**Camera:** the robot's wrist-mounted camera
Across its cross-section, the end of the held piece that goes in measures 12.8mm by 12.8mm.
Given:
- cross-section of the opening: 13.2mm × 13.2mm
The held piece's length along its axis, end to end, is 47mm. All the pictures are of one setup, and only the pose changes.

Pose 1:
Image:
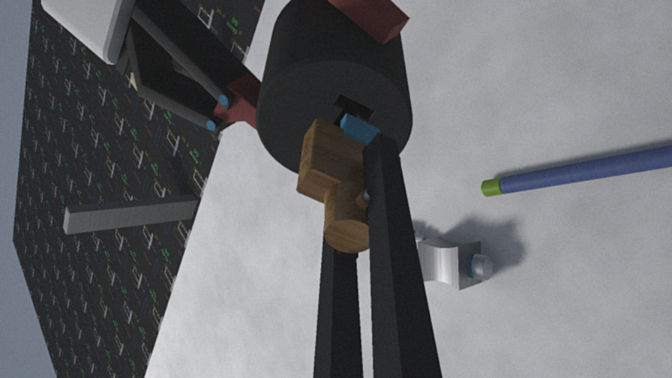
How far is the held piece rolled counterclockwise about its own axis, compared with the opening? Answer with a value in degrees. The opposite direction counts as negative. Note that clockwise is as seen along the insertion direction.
0
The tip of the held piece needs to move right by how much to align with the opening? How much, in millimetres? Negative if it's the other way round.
-1.7
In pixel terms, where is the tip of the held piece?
x=353, y=133
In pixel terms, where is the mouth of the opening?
x=348, y=117
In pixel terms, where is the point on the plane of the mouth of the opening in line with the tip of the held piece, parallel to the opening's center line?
x=353, y=119
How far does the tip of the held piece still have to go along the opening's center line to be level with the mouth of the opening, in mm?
7.7 mm

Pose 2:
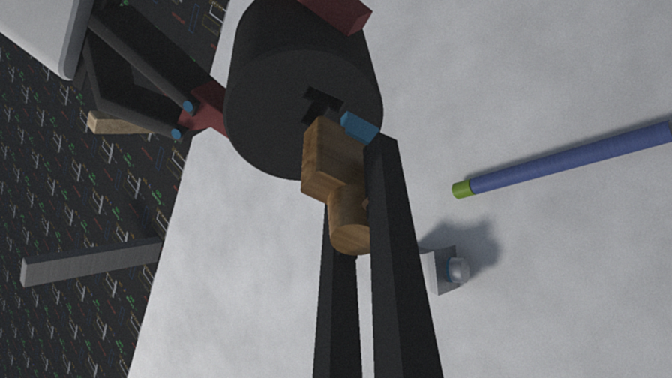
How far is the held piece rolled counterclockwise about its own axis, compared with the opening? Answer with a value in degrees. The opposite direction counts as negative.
-5
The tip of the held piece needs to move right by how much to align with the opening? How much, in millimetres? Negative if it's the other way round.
-10.2
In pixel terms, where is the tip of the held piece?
x=351, y=131
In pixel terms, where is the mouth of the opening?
x=318, y=109
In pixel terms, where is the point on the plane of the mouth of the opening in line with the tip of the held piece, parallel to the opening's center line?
x=349, y=118
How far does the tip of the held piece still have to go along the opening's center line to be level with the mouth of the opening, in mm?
7.8 mm

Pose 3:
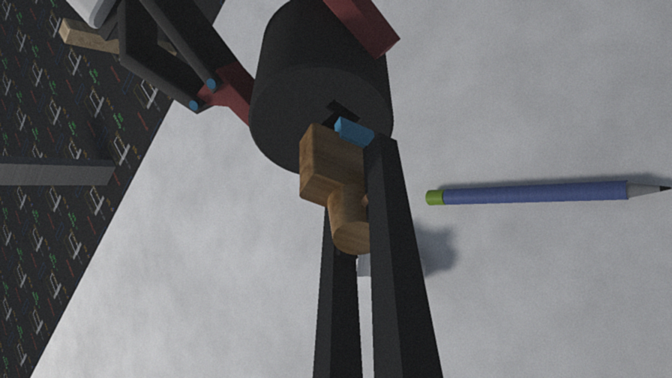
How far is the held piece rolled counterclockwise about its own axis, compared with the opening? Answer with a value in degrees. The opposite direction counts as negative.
11
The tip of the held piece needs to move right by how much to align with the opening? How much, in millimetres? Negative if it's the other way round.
-3.8
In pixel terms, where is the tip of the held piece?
x=347, y=136
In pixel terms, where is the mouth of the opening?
x=336, y=120
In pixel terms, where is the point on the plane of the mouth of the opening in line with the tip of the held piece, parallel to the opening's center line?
x=346, y=102
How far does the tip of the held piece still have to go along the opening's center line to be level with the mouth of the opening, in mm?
19.7 mm

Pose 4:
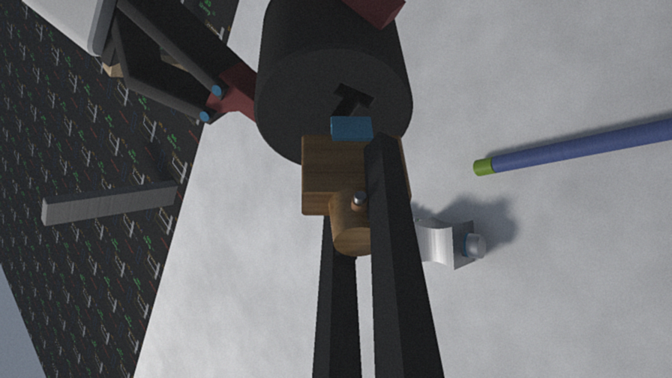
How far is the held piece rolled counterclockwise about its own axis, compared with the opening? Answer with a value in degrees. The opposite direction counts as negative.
27
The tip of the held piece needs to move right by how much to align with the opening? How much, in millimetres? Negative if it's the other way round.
0.3
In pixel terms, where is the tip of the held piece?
x=349, y=130
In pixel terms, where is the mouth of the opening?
x=348, y=105
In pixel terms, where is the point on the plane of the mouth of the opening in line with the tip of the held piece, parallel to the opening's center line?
x=348, y=113
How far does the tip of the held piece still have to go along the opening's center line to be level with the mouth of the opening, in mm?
9.2 mm

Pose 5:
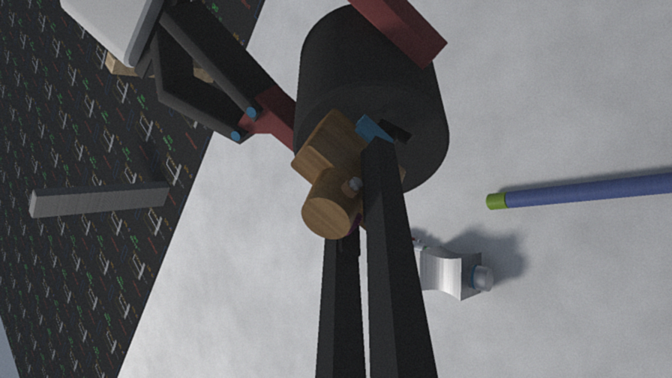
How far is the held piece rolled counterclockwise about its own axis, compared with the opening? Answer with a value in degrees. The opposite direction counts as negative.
-4
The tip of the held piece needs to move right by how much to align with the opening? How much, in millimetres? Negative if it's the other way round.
6.4
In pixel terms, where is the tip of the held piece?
x=367, y=137
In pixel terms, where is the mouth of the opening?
x=386, y=140
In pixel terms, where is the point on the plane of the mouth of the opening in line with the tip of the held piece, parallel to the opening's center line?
x=367, y=131
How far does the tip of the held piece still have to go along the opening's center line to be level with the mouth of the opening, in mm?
3.4 mm
